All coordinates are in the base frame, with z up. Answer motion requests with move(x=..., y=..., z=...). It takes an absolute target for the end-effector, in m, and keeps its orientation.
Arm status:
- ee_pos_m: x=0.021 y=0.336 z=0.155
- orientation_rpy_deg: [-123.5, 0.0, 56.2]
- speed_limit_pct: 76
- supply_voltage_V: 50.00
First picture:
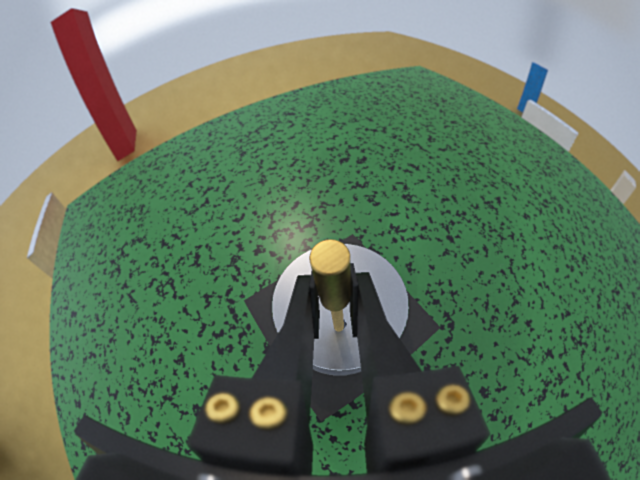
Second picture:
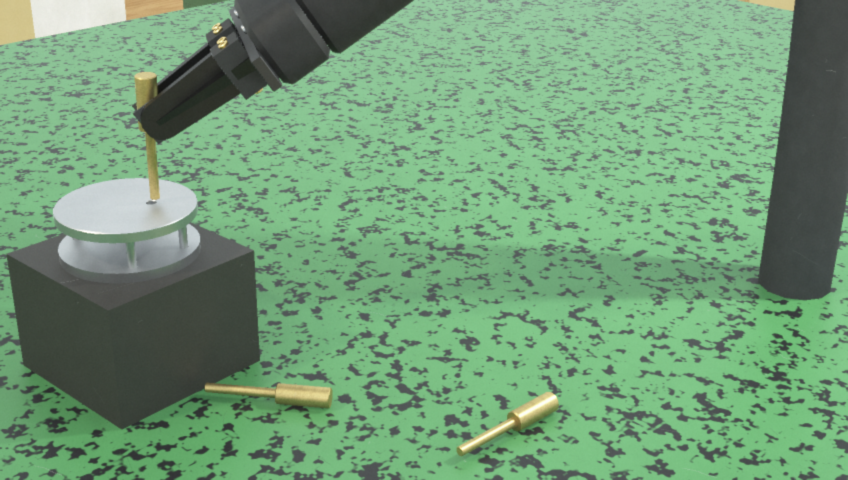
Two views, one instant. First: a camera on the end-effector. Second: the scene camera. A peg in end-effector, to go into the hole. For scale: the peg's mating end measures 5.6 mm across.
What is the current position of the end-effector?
x=0.021 y=0.336 z=0.155
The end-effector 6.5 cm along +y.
move(x=0.021, y=0.401, z=0.155)
